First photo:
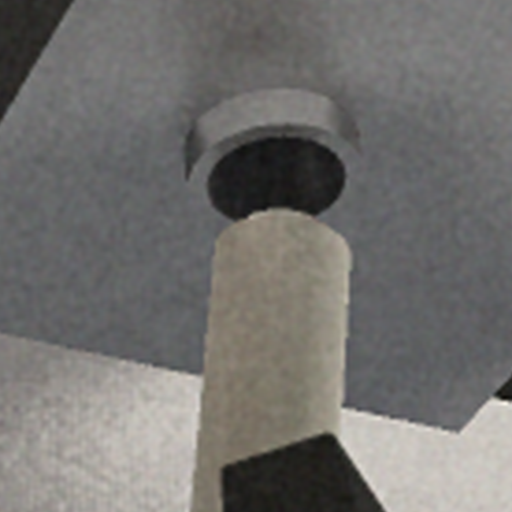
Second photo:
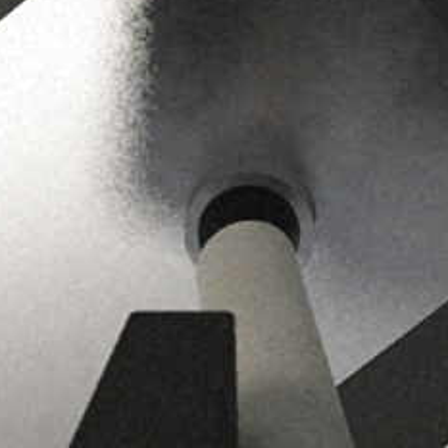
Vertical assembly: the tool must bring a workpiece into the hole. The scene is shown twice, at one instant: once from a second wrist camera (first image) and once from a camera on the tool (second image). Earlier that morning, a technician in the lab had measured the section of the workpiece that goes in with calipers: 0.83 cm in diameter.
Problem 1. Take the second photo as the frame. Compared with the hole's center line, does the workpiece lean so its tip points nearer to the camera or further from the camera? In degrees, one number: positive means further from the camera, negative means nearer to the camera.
3
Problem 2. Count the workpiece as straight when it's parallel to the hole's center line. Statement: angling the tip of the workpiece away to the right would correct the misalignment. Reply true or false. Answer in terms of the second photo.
true
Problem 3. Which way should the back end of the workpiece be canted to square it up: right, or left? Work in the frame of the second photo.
It should be canted left.
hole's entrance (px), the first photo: (276, 182)
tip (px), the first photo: (283, 236)
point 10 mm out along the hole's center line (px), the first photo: (293, 309)
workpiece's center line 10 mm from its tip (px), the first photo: (273, 378)
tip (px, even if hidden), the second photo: (244, 262)
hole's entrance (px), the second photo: (249, 233)
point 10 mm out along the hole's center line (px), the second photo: (239, 302)
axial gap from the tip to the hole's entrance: 4 mm
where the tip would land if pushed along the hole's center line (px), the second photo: (248, 233)
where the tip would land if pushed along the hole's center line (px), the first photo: (276, 182)
